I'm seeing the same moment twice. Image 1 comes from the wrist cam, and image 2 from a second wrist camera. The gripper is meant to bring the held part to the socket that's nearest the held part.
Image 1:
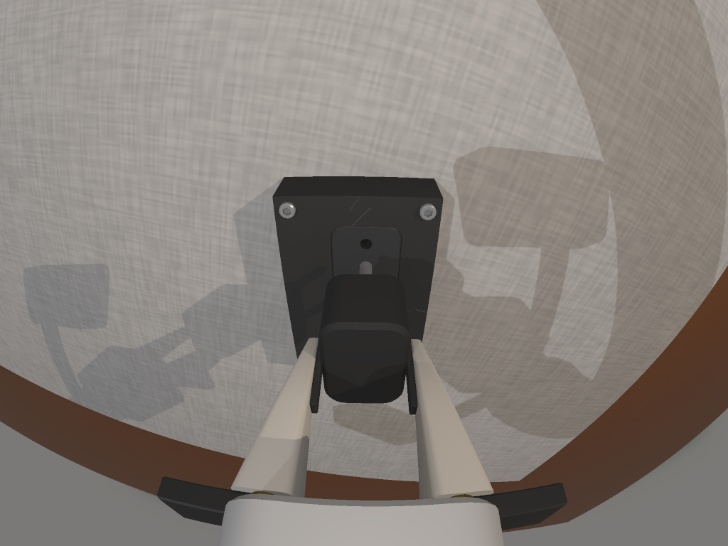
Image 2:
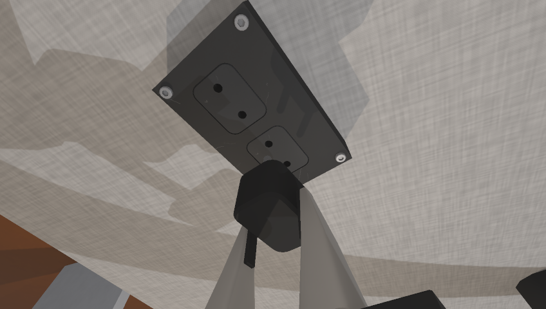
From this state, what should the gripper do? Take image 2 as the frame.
It's lined up and straight, so push it straight in.
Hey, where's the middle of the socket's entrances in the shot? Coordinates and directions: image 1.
[365, 263]
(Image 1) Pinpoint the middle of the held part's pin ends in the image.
[365, 286]
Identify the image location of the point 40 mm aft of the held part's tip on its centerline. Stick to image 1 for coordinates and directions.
[364, 368]
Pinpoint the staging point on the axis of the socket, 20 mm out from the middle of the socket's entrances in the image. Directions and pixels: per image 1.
[365, 294]
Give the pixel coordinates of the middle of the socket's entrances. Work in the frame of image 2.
[278, 154]
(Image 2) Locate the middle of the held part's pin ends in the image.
[277, 169]
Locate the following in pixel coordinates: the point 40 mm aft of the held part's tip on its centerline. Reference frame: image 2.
[277, 225]
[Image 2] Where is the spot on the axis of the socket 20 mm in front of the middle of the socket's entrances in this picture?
[277, 174]
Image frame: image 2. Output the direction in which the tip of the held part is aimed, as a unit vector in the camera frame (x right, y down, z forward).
[0.01, -0.58, 0.81]
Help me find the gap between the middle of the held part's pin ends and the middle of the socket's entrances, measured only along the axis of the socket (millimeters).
14.9 mm
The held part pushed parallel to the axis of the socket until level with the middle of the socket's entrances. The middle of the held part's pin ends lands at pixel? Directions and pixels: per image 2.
[278, 154]
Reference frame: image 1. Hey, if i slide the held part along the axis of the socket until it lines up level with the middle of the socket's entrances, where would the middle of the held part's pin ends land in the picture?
[365, 263]
